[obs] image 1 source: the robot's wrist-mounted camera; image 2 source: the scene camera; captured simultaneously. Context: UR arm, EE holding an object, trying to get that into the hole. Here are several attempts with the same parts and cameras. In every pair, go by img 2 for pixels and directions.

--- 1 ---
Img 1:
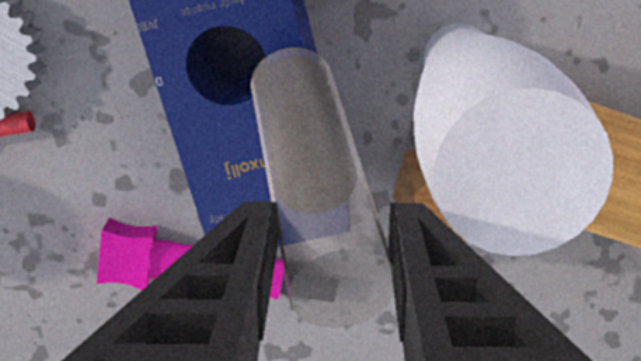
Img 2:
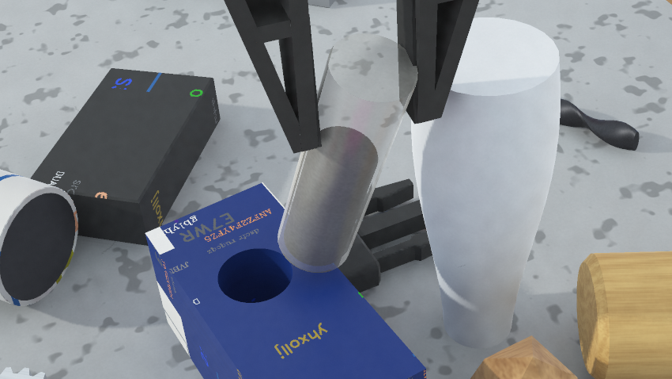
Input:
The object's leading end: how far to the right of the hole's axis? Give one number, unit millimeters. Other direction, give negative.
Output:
14

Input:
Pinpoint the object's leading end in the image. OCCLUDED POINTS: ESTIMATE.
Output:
[313, 243]

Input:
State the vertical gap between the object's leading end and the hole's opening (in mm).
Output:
7 mm

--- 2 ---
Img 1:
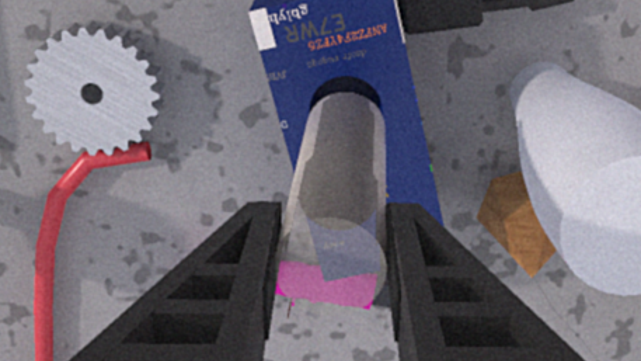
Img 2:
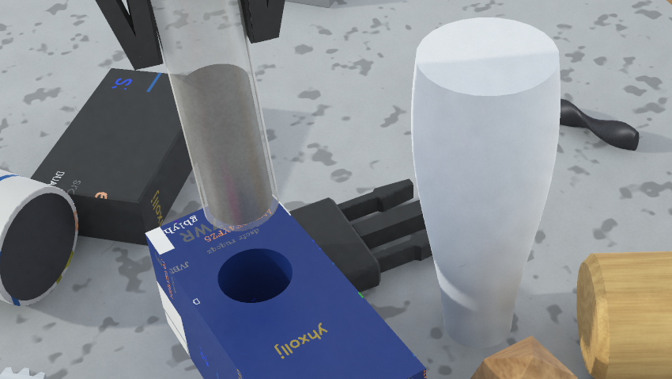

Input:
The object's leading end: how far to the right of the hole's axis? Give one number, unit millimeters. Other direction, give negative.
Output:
0

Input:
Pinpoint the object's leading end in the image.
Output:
[242, 207]

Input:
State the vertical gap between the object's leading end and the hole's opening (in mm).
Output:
19 mm

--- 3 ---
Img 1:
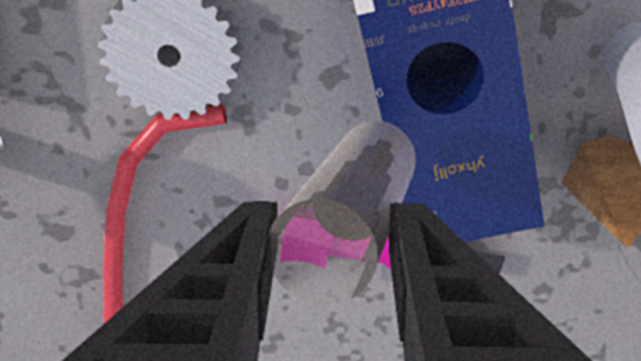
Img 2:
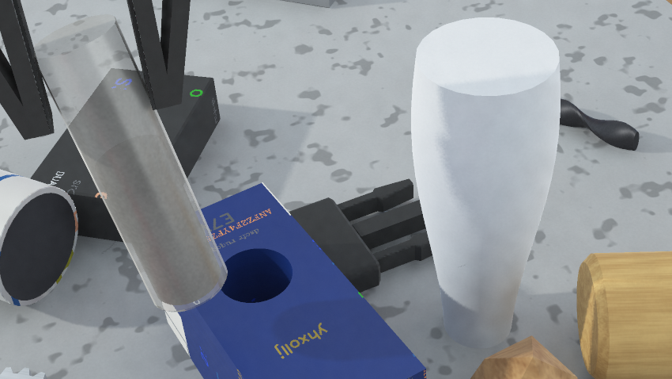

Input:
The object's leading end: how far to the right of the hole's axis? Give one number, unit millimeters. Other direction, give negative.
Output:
-14

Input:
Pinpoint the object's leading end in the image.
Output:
[191, 288]

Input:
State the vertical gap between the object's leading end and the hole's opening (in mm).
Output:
14 mm

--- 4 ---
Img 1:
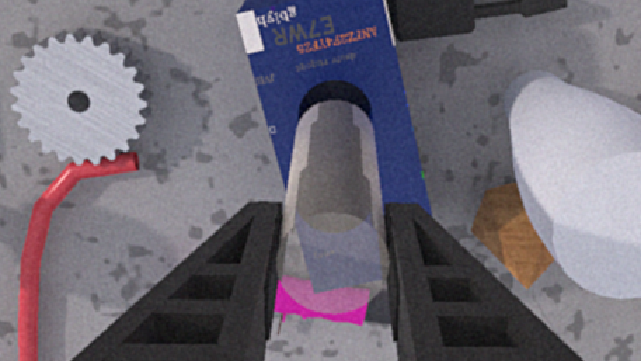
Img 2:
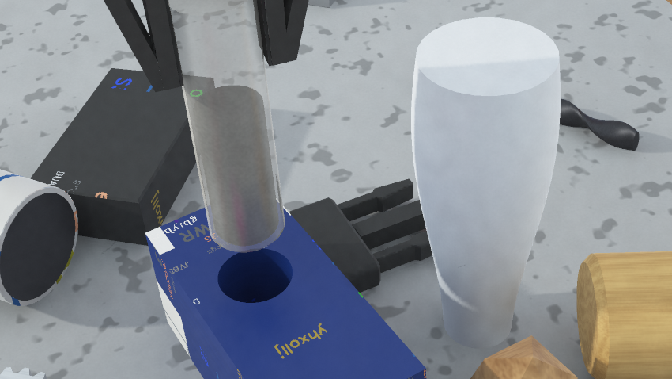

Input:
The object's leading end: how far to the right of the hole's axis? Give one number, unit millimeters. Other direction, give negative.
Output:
0

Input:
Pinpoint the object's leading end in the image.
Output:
[247, 228]

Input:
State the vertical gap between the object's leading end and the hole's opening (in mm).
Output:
15 mm

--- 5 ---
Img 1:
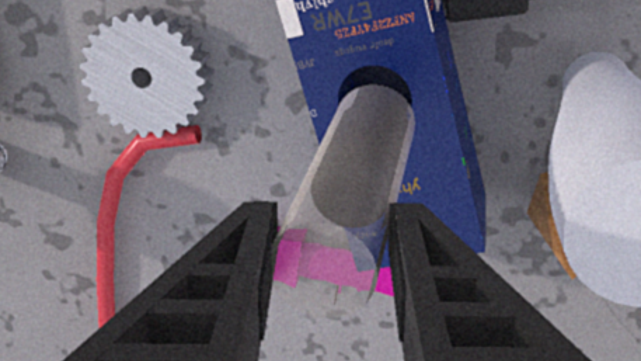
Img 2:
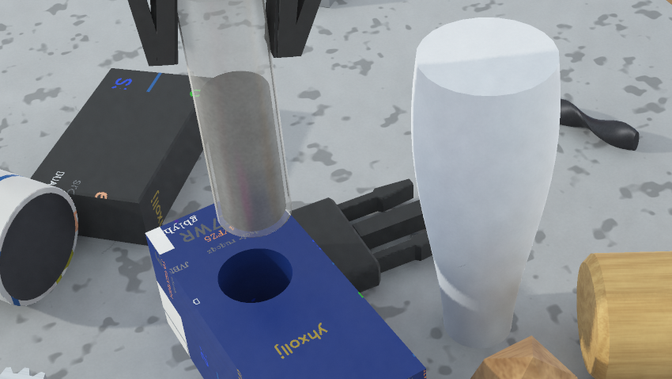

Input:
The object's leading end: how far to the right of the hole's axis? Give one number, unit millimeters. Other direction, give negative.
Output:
2

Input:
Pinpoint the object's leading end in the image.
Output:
[255, 213]

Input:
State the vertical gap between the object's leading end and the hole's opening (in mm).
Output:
17 mm

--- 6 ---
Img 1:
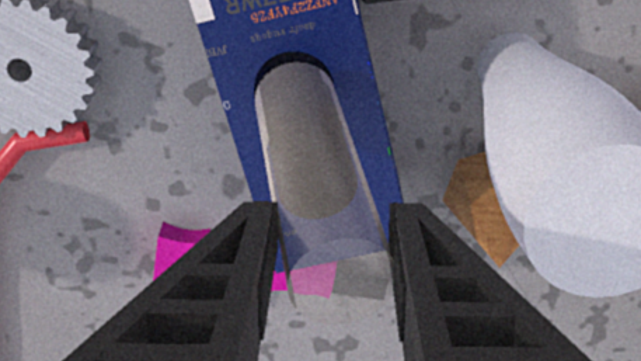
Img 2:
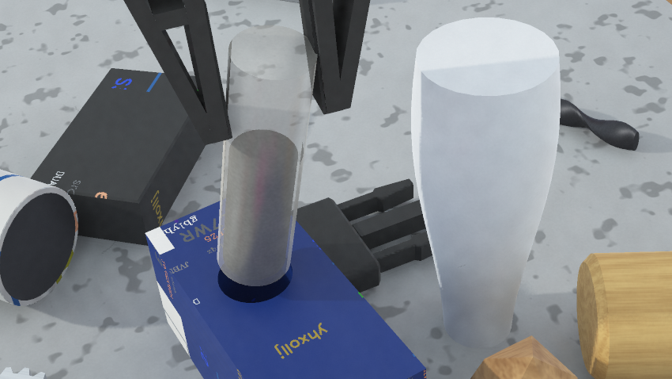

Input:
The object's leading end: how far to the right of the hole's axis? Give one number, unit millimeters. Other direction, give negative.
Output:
0

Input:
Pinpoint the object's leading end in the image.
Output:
[253, 260]

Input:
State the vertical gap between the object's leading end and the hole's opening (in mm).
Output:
5 mm
